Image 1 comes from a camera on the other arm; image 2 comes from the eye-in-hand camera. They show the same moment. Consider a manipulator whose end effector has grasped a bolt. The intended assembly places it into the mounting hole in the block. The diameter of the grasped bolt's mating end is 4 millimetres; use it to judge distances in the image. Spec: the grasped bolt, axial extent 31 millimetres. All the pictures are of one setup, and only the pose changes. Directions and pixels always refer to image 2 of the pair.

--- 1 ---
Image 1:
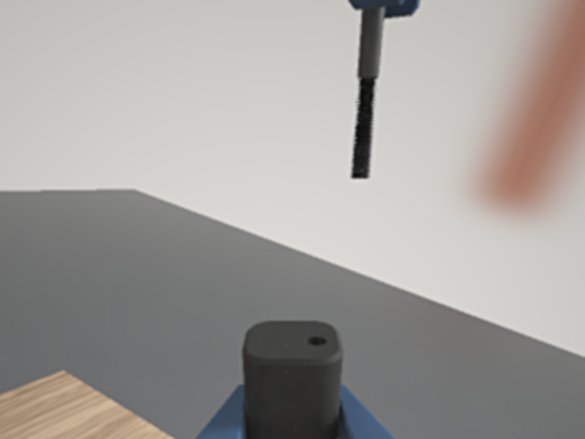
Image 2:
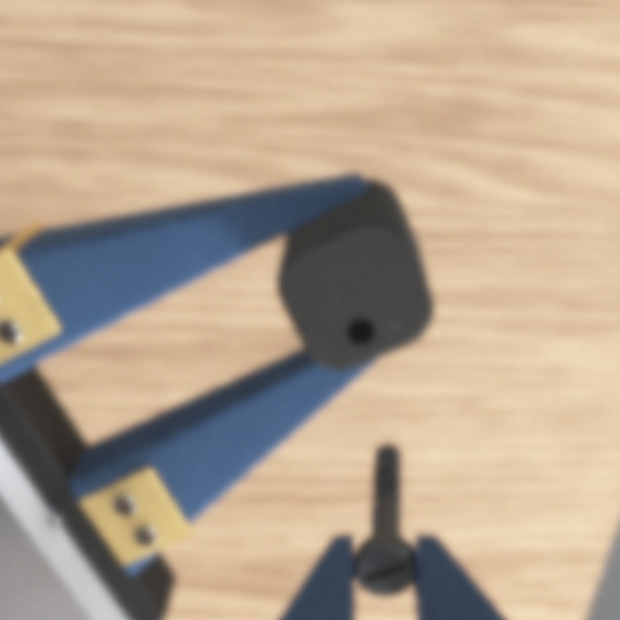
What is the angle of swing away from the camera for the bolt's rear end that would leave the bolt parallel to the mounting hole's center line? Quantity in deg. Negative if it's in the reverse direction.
-1
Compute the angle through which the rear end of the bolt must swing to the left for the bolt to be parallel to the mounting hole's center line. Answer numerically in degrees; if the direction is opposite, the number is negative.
-3
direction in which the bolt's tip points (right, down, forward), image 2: [0.07, -0.50, 0.86]

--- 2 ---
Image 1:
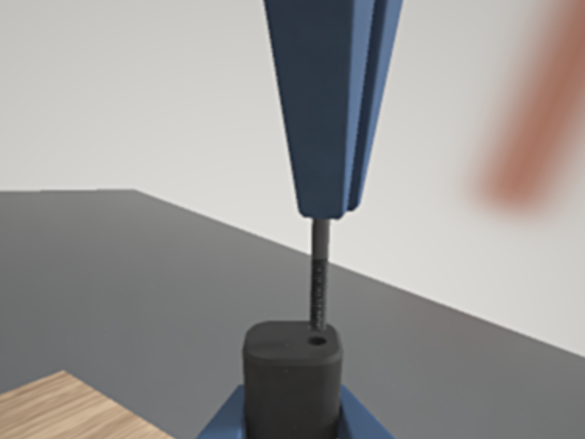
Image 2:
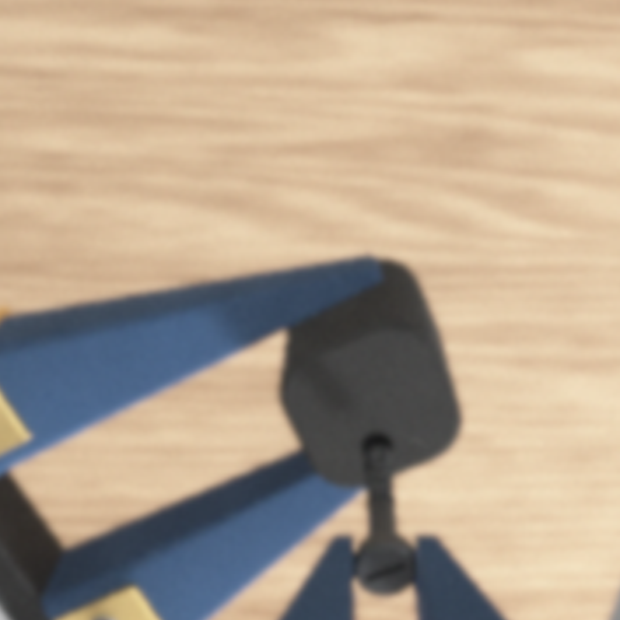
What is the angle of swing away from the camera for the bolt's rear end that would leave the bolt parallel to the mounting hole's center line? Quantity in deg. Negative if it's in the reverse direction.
0
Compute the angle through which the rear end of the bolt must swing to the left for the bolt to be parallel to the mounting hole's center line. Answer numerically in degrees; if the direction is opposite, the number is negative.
0
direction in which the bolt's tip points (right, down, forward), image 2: [0.03, -0.49, 0.87]
